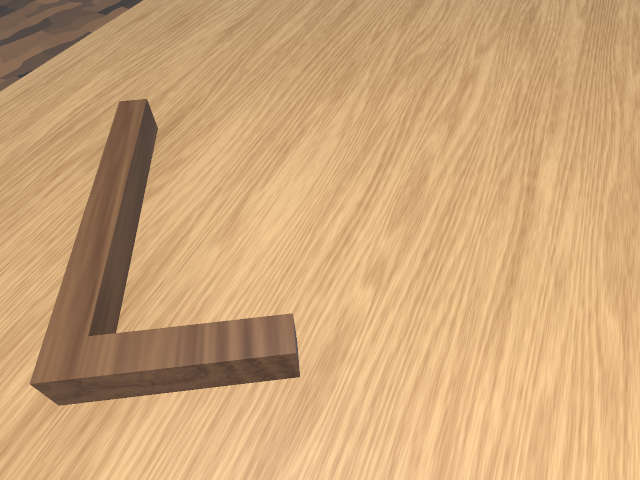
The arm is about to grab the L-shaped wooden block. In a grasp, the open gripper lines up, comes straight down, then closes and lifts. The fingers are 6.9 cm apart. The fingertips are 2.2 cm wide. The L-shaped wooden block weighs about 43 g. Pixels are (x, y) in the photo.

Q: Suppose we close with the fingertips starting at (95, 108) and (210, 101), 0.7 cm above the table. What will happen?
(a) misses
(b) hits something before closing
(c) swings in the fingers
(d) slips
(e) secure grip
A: a
